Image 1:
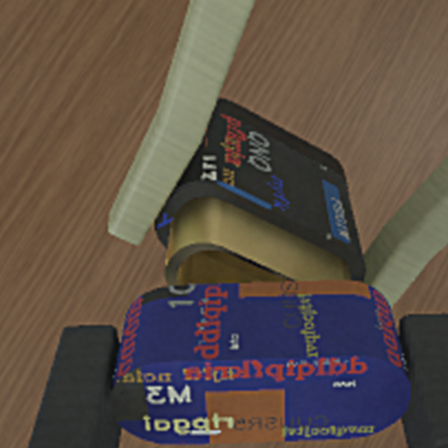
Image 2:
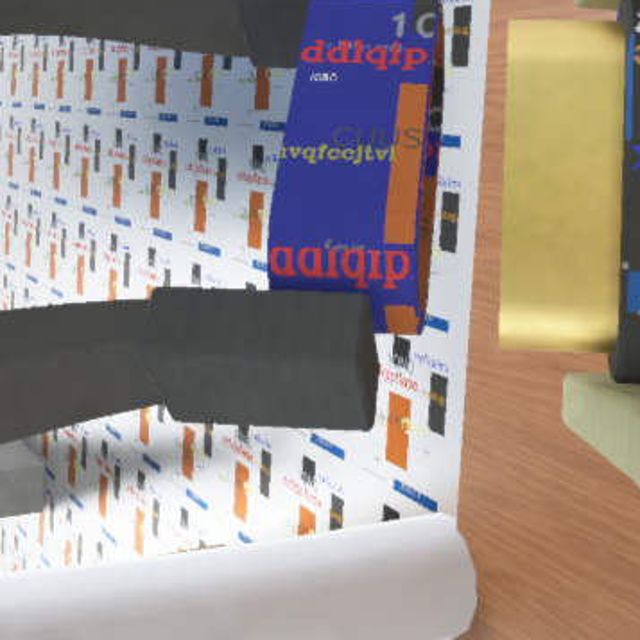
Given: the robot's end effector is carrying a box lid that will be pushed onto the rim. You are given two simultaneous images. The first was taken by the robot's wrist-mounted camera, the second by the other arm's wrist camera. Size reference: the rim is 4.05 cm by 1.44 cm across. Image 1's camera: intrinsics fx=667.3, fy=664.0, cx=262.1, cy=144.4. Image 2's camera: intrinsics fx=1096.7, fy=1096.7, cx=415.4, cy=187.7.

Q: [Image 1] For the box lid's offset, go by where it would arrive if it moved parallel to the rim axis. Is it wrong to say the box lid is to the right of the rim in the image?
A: Yes
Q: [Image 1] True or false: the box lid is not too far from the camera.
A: True
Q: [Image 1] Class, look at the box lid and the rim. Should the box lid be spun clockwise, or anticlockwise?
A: clockwise
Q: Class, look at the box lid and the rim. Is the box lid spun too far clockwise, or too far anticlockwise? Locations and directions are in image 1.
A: anticlockwise
